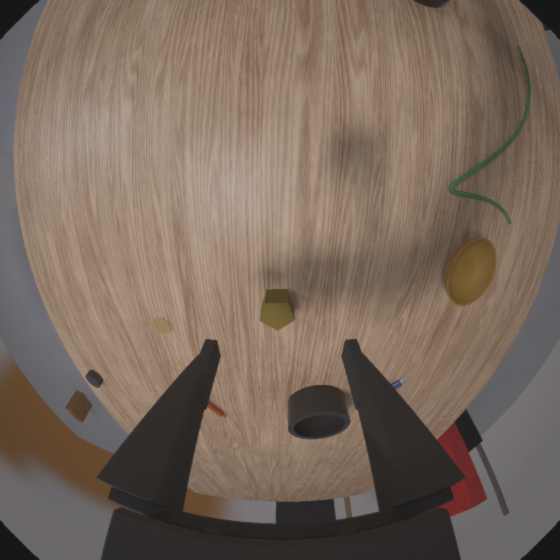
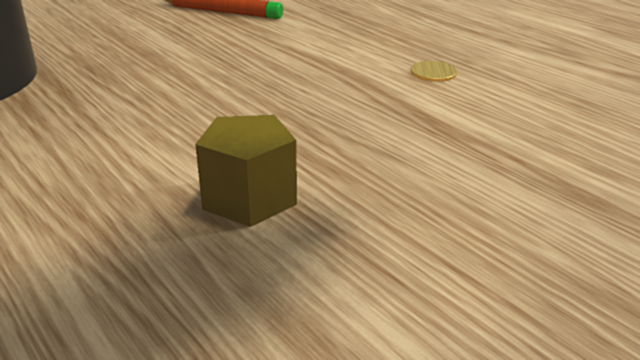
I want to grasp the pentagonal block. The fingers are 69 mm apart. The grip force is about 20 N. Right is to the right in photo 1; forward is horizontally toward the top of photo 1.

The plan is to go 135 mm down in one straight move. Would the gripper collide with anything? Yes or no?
Yes
